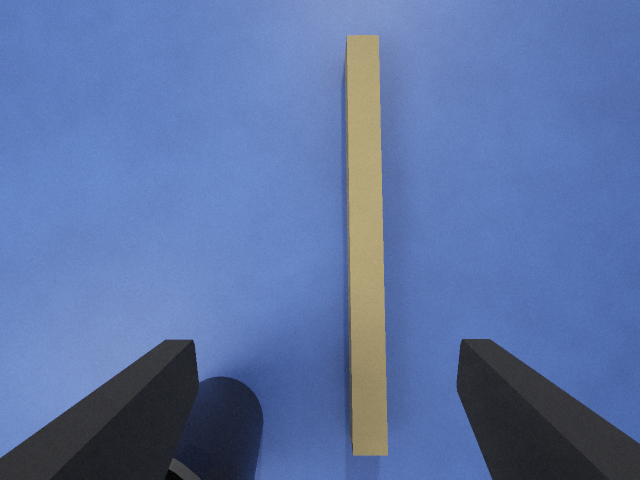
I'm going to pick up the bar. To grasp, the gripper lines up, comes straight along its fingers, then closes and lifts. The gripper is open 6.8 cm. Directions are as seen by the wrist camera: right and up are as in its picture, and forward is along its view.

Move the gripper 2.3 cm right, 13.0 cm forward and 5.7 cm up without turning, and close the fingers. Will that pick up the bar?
Yes.
